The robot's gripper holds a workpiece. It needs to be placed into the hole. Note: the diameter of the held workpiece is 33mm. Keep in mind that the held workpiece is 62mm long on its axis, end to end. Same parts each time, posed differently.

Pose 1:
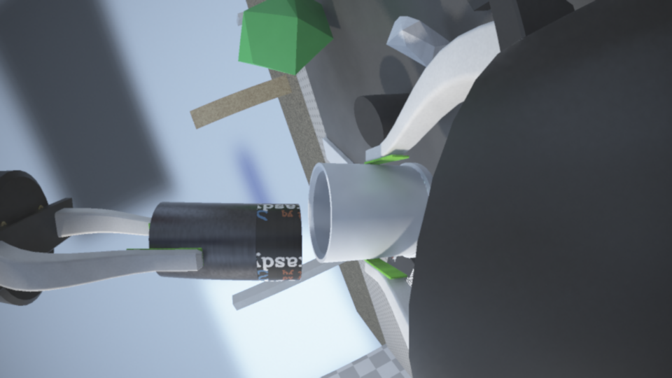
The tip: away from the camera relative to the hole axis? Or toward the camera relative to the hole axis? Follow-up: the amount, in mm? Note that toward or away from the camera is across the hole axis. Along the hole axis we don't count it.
away, 3.2 mm
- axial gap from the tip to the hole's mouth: 7.9 mm

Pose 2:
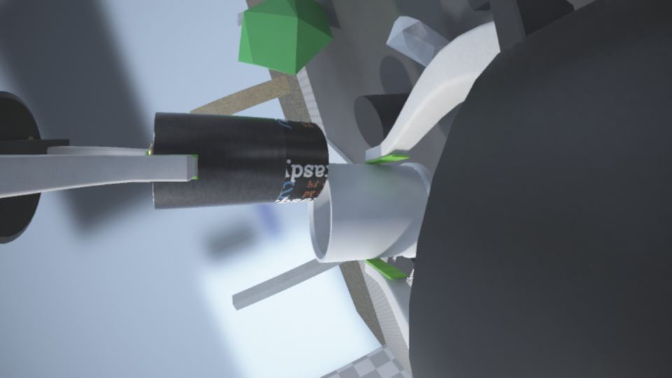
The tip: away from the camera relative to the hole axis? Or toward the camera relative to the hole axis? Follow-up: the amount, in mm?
toward, 2.5 mm
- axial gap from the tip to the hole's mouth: 5.0 mm

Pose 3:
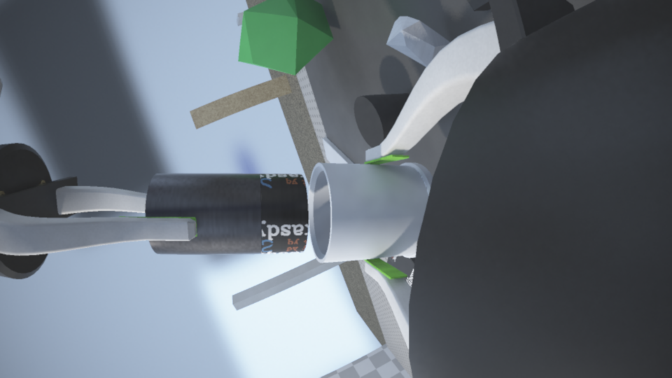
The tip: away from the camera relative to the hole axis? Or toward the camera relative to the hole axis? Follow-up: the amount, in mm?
0.0 mm
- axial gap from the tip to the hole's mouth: 7.2 mm

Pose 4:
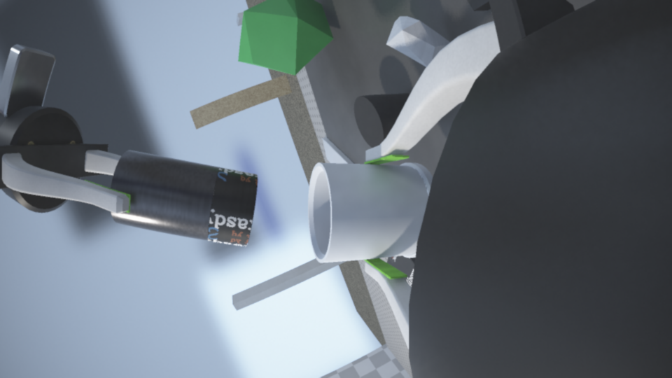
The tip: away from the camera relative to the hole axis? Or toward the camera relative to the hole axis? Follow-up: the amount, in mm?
away, 12.3 mm
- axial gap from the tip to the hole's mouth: 28.1 mm

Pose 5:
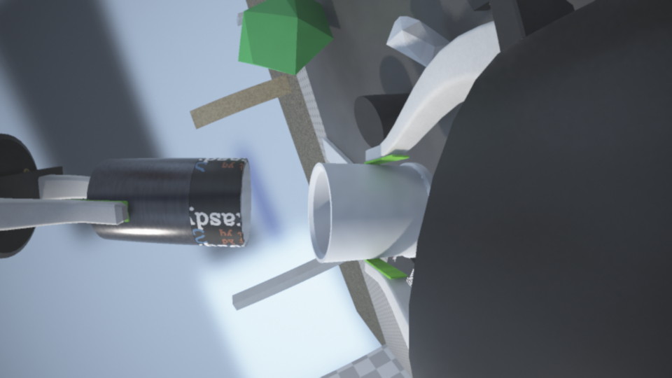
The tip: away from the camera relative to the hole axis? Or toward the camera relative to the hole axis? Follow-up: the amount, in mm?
toward, 10.7 mm
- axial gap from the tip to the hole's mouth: 29.8 mm

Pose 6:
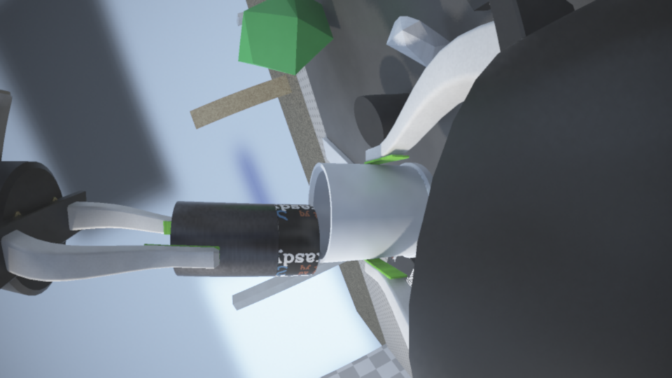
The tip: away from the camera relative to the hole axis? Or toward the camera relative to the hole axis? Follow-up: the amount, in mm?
away, 12.9 mm
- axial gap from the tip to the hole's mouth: 1.1 mm
